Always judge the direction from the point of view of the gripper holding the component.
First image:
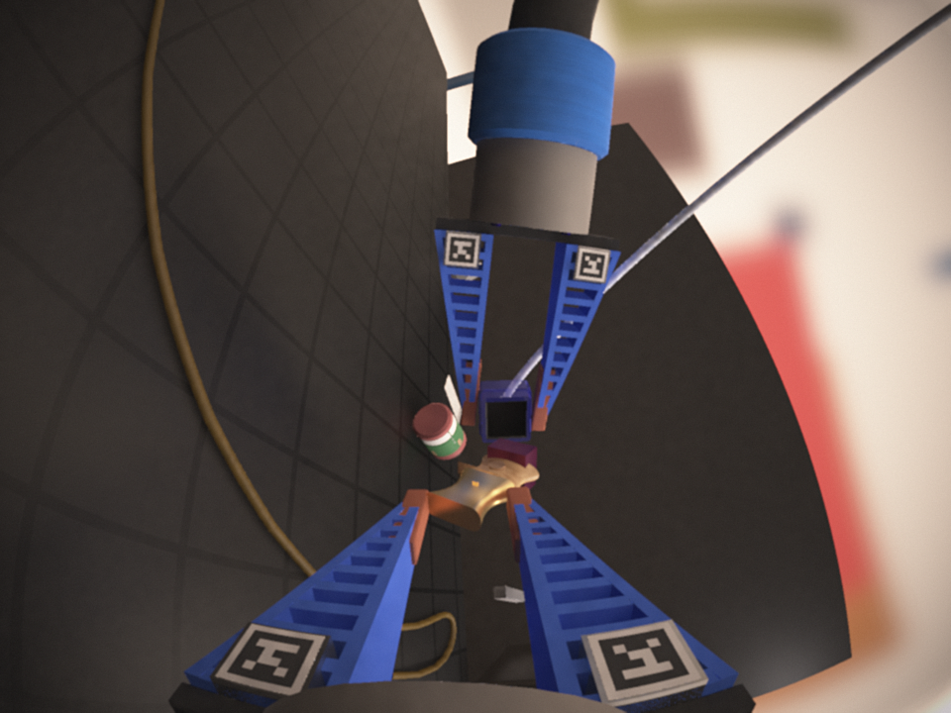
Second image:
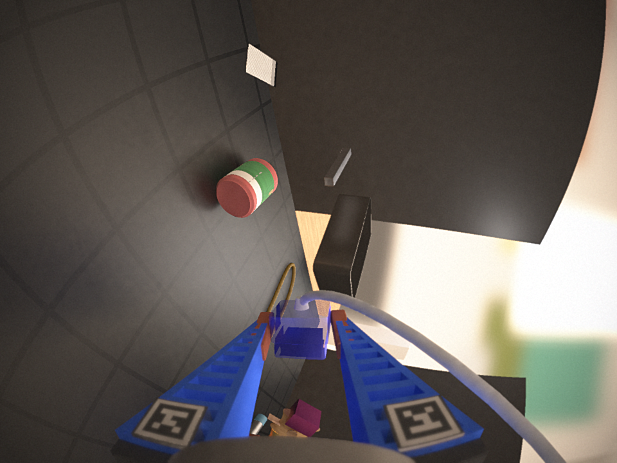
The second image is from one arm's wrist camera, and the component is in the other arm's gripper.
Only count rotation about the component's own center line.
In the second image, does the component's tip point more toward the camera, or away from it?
toward

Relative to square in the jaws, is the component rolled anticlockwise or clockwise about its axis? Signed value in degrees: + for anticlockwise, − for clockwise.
-1.3
